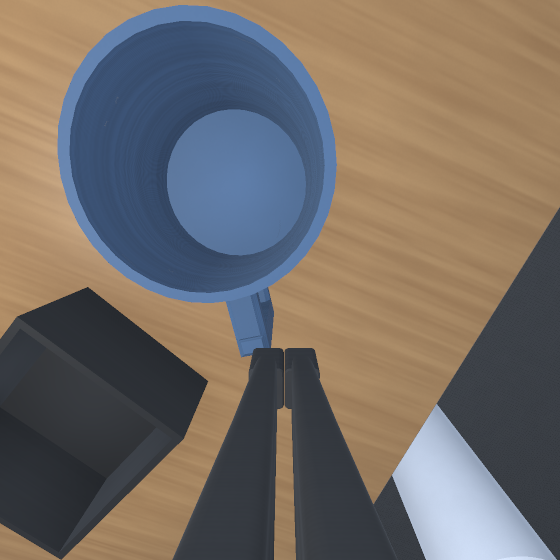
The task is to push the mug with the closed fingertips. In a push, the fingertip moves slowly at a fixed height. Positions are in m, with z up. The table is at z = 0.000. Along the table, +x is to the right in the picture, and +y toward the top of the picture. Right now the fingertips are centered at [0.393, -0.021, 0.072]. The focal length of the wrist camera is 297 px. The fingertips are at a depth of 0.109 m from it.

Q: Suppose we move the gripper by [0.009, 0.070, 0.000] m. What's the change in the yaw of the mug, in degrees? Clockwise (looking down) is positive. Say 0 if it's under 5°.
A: -39

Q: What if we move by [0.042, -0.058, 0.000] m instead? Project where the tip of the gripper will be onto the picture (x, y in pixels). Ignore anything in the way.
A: [385, 492]

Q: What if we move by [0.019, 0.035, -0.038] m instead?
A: [324, 254]
